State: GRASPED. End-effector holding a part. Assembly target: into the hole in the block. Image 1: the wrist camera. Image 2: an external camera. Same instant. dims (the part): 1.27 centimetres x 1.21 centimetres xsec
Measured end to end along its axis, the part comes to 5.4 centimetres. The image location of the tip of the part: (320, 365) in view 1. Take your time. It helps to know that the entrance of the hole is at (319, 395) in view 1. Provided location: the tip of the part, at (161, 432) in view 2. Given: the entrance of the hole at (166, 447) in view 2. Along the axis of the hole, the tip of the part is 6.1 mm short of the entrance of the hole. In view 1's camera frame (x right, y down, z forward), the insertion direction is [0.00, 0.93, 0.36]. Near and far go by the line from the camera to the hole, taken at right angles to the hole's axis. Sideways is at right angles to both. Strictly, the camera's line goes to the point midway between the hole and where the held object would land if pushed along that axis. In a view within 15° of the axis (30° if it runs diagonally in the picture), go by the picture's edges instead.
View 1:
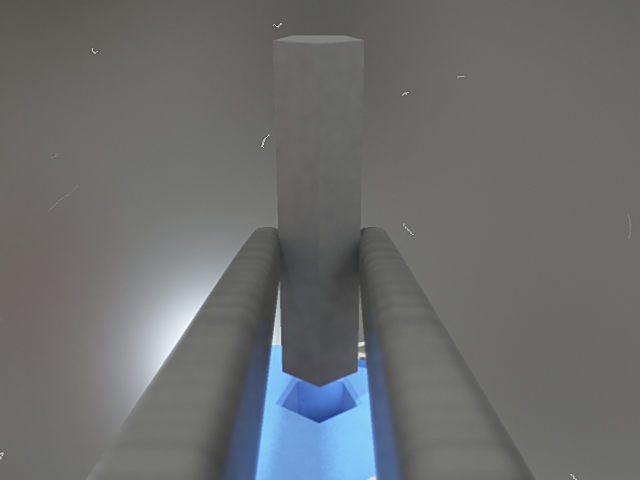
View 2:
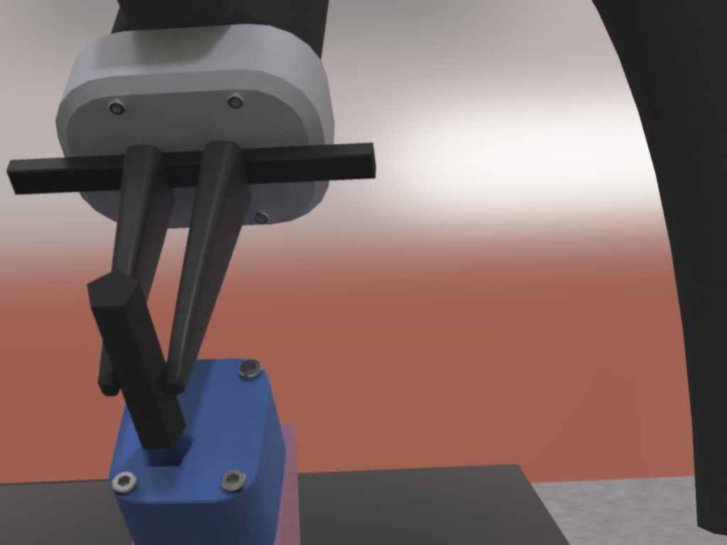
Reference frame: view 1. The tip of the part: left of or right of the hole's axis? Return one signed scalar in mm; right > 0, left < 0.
0.1
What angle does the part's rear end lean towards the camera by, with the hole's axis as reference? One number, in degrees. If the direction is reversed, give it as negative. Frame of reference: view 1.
0
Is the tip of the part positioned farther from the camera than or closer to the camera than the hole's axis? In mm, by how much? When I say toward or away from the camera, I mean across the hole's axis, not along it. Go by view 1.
0.1 mm closer
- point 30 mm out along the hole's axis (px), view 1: (319, 233)
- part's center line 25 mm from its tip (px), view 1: (319, 227)
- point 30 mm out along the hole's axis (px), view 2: (140, 373)
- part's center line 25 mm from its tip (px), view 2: (139, 369)
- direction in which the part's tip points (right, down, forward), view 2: [0.11, 0.70, 0.70]
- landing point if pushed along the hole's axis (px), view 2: (166, 447)
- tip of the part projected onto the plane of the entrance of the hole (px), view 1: (320, 395)
